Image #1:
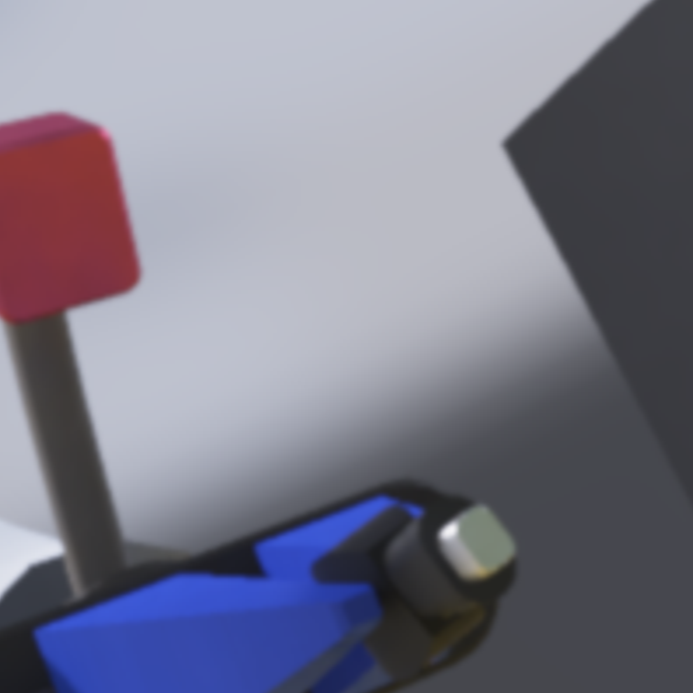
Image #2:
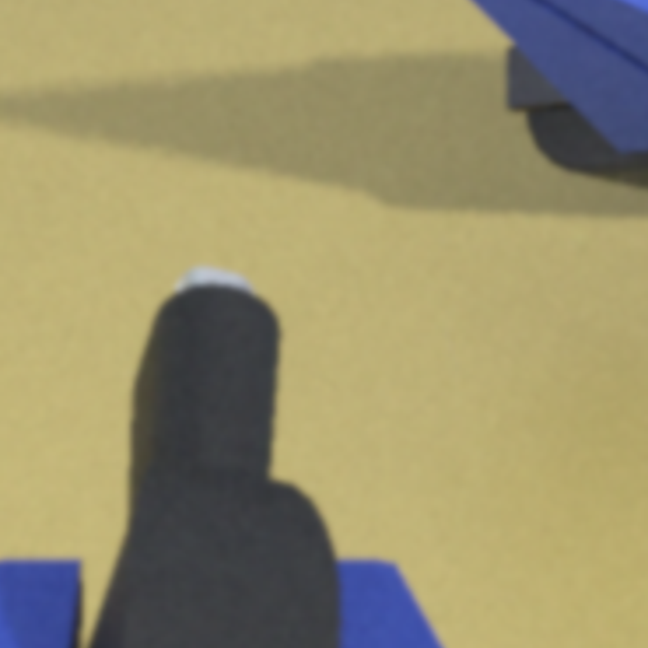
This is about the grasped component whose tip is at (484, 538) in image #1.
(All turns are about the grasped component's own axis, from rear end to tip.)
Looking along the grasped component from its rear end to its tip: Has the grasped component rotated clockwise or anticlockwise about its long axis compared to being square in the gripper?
clockwise
